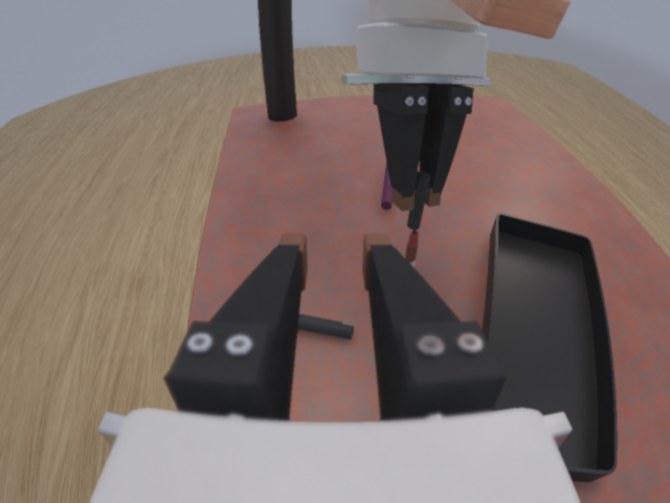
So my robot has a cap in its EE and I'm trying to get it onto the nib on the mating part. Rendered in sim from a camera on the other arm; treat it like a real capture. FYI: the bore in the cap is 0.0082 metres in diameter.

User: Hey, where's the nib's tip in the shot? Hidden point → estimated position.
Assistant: x=415, y=226

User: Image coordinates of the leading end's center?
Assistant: x=413, y=225

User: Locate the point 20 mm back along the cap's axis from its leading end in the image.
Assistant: x=417, y=203

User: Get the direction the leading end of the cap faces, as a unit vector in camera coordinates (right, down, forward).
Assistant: [-0.02, 0.74, 0.67]

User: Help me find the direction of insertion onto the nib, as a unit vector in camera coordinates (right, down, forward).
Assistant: [0.02, 0.71, 0.70]

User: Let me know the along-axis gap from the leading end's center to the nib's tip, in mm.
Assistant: 4.6

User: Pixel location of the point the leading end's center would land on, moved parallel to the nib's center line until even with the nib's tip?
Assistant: x=412, y=230

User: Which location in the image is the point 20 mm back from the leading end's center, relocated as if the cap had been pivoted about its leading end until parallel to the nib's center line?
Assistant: x=416, y=204

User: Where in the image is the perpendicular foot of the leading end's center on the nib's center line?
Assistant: x=416, y=221

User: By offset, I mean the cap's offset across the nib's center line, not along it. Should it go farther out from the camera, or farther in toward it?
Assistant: Farther out from the camera, 5.3 mm.

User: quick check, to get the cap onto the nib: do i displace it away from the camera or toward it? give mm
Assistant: away from the camera, 5.3 mm

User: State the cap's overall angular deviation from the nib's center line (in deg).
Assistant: 3
